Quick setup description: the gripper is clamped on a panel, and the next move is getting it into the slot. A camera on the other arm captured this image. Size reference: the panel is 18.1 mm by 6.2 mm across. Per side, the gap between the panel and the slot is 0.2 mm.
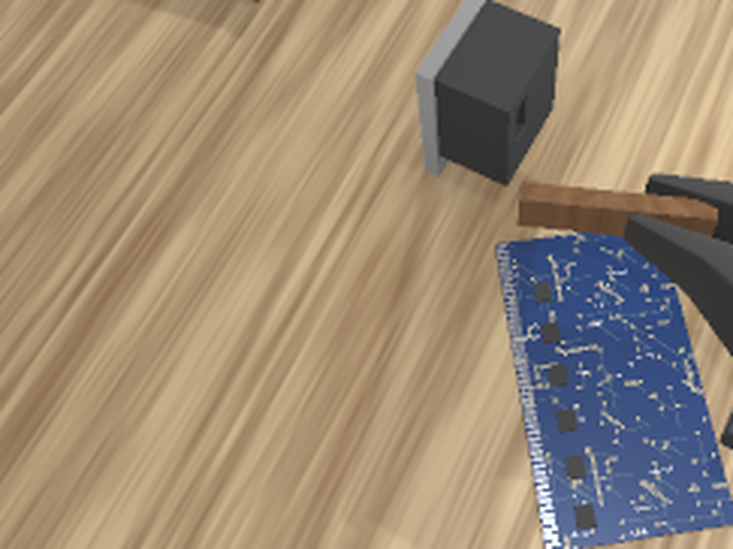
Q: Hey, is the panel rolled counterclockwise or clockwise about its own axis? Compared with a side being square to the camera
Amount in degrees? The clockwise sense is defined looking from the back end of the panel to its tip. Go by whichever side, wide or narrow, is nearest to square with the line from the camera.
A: 27 degrees clockwise
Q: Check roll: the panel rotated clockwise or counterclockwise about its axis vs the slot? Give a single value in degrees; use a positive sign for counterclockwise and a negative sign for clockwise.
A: 1
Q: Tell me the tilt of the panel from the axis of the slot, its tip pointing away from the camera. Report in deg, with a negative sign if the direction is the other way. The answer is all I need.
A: -11
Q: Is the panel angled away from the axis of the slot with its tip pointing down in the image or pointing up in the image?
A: Down
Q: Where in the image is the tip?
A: [519, 204]
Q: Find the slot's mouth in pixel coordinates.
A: [521, 118]
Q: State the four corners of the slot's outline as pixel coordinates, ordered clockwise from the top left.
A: [527, 94], [525, 126], [516, 141], [517, 110]
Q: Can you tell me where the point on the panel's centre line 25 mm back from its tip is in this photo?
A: [599, 212]
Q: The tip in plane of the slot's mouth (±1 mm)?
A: No
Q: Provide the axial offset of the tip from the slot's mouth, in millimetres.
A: 9.9
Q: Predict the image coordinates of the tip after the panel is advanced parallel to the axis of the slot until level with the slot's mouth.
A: [491, 191]
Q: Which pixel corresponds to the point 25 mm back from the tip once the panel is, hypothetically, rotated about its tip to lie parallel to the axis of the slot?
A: [592, 237]
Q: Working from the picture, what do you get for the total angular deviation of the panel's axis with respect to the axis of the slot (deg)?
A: 22
